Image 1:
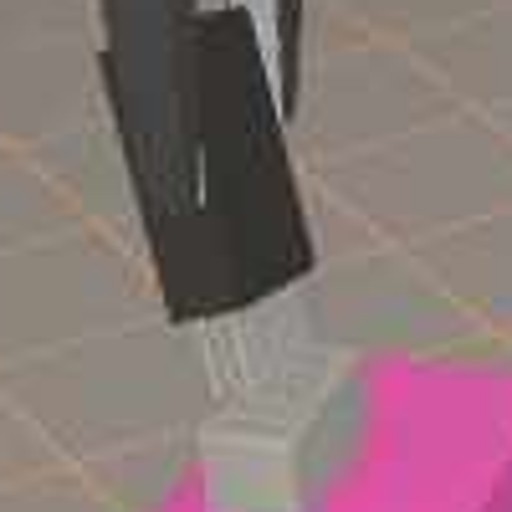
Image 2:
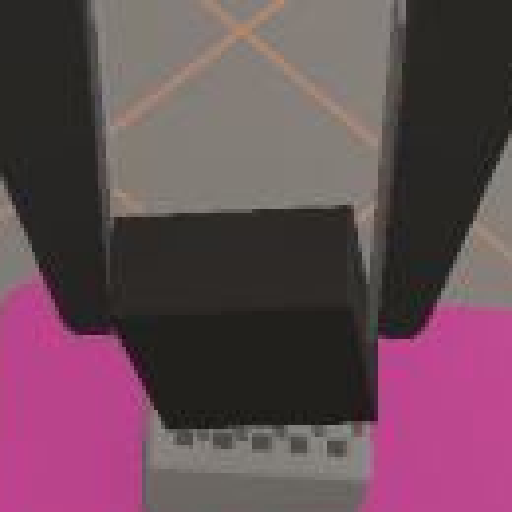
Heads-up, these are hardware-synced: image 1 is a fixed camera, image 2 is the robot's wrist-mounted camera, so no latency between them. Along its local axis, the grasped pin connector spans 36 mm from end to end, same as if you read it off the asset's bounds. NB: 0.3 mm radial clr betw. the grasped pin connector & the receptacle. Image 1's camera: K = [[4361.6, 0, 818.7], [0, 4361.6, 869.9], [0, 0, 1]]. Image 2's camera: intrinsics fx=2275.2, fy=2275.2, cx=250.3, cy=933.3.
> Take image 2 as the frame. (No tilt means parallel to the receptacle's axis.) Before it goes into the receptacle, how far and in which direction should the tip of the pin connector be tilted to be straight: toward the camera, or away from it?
17° toward the camera
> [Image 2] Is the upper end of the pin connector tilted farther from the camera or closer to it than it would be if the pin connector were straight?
closer
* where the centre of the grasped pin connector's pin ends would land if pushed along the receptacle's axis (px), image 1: [269, 396]
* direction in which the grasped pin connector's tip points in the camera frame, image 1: [0.22, 0.93, 0.30]
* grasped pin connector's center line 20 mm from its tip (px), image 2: [255, 334]
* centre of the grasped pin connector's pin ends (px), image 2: [281, 414]
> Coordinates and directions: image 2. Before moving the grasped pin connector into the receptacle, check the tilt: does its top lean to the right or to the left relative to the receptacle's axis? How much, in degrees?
left, 10 deg
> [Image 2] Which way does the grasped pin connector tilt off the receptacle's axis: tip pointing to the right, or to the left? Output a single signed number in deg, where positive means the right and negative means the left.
10
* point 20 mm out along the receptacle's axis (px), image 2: [289, 291]
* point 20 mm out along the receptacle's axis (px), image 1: [256, 211]
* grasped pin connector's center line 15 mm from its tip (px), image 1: [227, 230]
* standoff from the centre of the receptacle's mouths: 2.5 mm
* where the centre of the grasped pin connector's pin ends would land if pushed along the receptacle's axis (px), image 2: [278, 429]
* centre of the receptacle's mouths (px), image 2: [260, 425]
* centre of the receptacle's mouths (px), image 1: [278, 389]
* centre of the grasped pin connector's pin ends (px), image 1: [266, 375]
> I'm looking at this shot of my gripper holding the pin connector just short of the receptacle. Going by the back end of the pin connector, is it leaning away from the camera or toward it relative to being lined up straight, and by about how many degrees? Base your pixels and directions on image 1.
Away from the camera, 19°
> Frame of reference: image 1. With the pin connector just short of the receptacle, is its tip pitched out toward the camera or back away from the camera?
Out toward the camera
